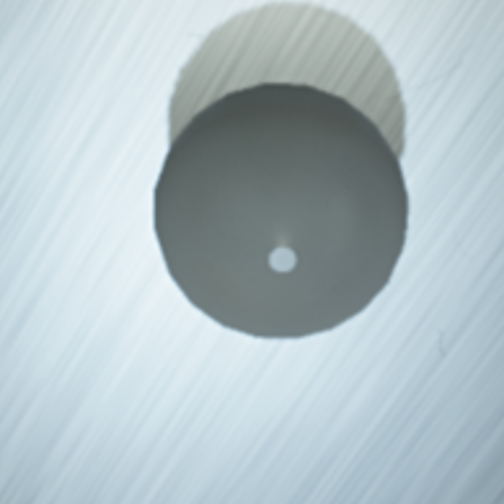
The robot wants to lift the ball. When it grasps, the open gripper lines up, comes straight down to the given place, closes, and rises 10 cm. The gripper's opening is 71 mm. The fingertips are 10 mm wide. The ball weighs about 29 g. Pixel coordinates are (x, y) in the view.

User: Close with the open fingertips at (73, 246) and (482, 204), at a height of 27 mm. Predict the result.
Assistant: It's held firmly, and lifts cleanly.
